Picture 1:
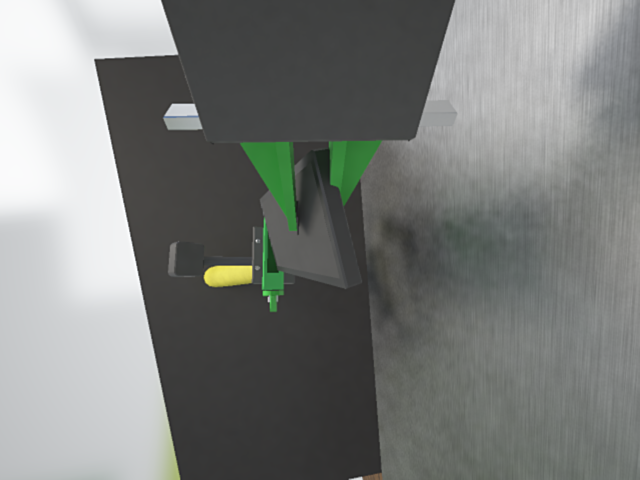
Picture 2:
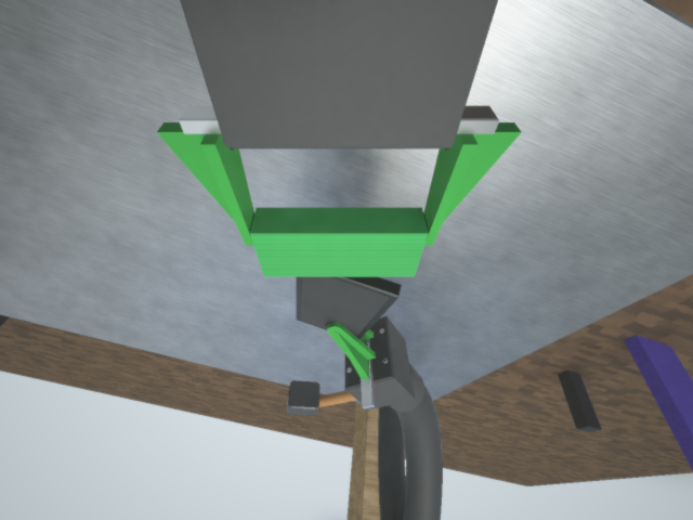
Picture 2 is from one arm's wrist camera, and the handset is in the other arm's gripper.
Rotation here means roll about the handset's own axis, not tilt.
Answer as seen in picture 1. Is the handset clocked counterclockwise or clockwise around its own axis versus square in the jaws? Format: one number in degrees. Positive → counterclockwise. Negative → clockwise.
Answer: 14
